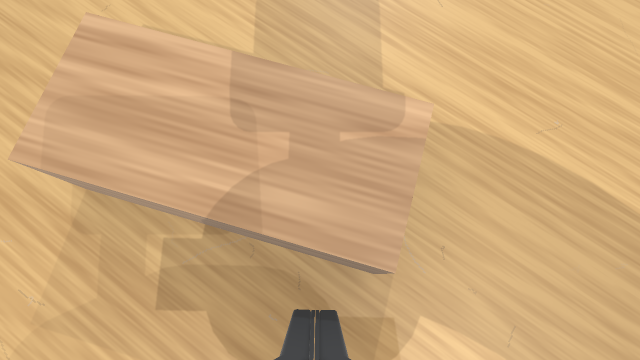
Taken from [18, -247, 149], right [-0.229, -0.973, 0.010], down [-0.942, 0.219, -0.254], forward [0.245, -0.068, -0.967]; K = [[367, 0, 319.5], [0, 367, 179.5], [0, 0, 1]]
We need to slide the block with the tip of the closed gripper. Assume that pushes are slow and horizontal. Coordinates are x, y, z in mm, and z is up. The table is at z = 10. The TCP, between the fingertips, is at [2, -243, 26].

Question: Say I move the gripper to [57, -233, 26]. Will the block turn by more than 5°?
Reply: Yes
